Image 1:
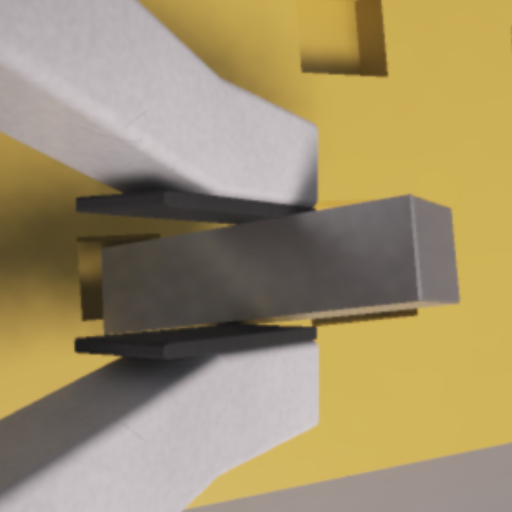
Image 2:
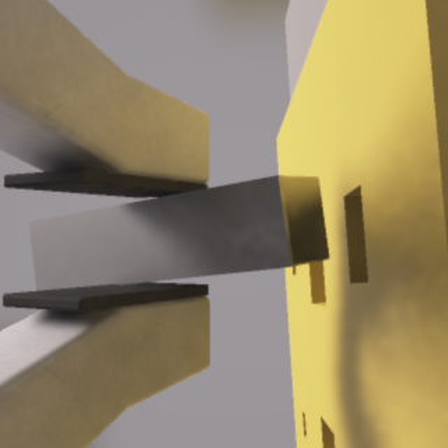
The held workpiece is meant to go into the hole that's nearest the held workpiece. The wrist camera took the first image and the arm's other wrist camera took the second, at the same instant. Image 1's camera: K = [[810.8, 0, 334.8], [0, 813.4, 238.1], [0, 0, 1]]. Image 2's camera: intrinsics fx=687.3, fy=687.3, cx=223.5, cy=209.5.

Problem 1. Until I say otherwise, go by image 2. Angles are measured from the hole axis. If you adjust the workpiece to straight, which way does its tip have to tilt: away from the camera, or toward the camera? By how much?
Away from the camera, 33 degrees

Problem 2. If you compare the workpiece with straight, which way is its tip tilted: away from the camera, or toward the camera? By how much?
Toward the camera, 33 degrees

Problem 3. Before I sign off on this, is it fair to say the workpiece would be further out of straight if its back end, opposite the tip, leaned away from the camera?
Yes

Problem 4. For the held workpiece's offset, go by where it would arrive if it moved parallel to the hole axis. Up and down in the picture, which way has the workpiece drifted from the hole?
Up

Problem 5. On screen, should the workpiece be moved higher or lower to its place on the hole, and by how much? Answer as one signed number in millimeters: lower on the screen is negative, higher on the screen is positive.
-2.5 mm

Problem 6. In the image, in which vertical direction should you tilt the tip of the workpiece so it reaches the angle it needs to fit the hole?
Down
